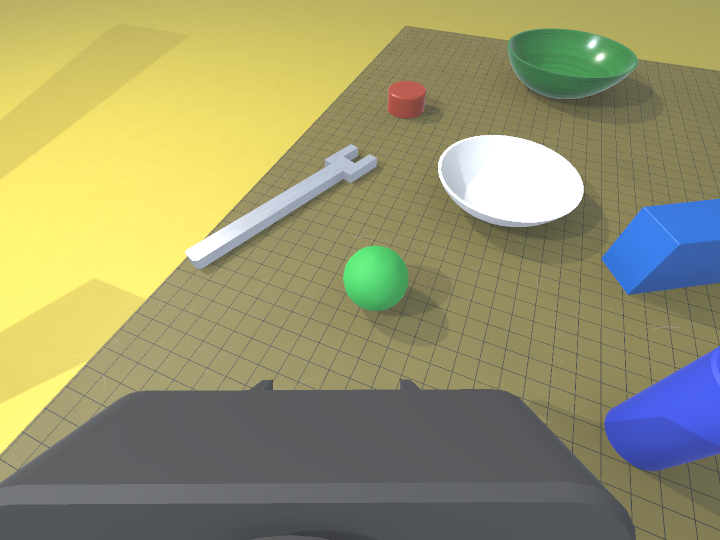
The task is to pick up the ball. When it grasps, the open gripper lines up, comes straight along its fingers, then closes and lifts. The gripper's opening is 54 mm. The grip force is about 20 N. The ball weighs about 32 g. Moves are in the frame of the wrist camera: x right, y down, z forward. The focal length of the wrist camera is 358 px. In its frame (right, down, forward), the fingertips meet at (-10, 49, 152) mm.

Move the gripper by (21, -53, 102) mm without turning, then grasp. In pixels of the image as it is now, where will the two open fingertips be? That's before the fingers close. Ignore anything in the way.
(337, 264) and (413, 264)

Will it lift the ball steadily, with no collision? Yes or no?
Yes

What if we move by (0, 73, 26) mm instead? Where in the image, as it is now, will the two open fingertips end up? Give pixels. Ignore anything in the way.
(286, 515) and (395, 515)

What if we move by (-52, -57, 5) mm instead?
(157, 251) and (280, 251)
